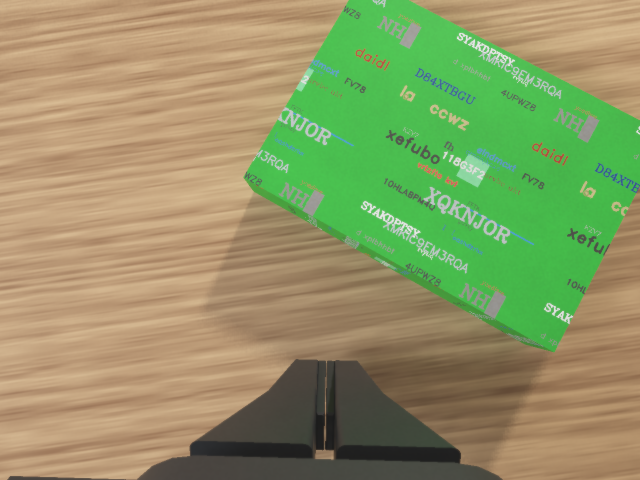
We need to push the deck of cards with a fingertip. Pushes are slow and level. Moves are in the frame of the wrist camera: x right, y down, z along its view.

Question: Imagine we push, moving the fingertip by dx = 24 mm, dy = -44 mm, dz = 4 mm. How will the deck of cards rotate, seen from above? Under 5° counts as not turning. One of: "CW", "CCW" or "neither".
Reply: neither

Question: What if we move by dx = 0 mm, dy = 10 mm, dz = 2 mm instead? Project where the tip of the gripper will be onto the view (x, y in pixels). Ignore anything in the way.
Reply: (326, 410)
